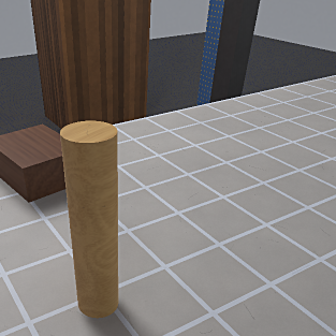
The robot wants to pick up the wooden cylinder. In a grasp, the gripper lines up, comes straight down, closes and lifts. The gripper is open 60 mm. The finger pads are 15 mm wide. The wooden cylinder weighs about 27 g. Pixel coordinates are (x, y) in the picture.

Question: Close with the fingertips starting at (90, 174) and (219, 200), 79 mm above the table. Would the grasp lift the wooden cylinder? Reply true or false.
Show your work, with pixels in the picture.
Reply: Way in: a finger hits the wooden cylinder at (89, 121).
Answer: false
